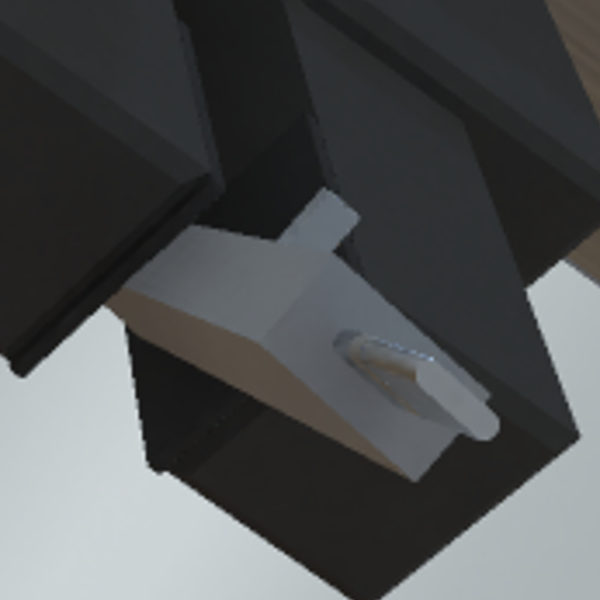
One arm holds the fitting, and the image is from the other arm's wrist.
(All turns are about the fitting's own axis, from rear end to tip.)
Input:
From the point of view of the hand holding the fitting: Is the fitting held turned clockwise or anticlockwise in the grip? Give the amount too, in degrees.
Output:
6° anticlockwise
